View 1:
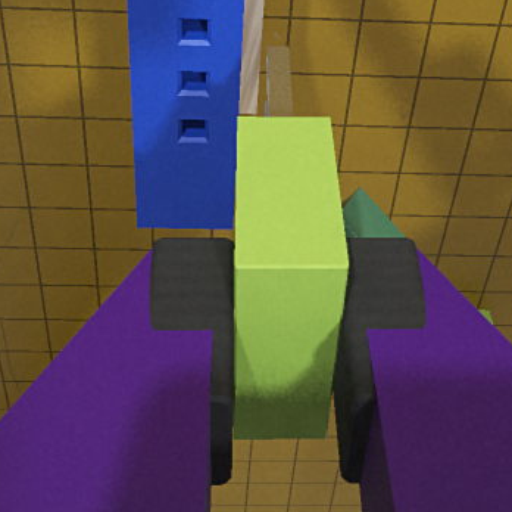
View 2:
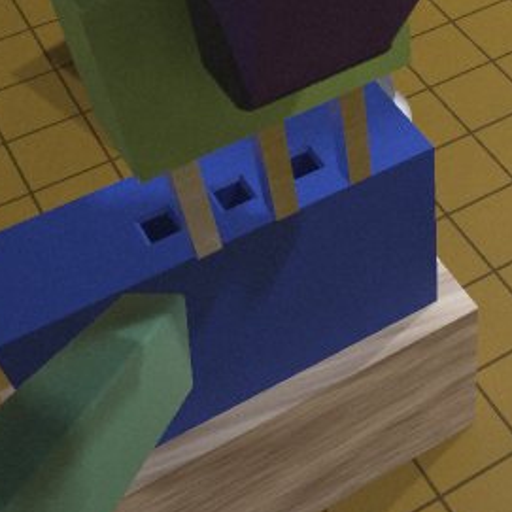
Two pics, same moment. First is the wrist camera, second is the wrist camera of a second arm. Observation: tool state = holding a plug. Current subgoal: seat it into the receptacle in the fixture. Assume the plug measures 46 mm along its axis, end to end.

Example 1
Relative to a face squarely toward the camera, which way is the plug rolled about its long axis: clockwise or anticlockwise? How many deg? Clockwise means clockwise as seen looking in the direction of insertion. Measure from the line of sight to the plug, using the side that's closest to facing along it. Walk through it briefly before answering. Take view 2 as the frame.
Across its tip, its midline runs from (192,251) to (365,167)
Square to the camera, that would run from (183,226) to (377,190)
So it's rolled about 20° anticlockwise
Final answer: anticlockwise, 20°
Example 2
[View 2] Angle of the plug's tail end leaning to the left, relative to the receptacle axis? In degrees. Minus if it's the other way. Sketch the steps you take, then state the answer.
Tip at (282,208)
10 mm back along its center line: (271,158)
If it were straight, that would be at (271,158)
The difference has a component of 0.0 px to the left
At about 7.57 px/mm, that's 0.0 / 7.57 = 0.0 mm
Its tail end leans asin(0.0 / 10) = 0° that way
Final answer: 0
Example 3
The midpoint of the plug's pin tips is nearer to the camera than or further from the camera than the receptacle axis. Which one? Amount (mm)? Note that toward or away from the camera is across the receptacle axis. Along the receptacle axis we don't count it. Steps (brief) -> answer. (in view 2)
View 2: tip at (282,208), receptacle at (231,192)
View 1: tip at (275,108), receptacle at (193,83)
Let g be the gap along the axis, d the offset away from view 2's camera, and s the offset to the right in view 2
s ≈ 6.7 mm
In view 2 it looks -3.7 mm out along the axis: 0.69 g + 0.72 d - 0.02 s = -3.7
In view 1 it looks 14.7 mm across the axis (right is positive): -0.97 d + 0.22 s = 14.7
Solving: g = 9.1 mm, d = -13.6 mm
Final answer: nearer, 13.6 mm
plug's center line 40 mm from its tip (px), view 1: (283,315)
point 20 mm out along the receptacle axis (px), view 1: (186,163)
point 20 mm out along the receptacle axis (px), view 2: (206,96)
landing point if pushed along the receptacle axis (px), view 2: (290,247)
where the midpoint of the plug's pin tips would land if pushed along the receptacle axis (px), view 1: (273,75)
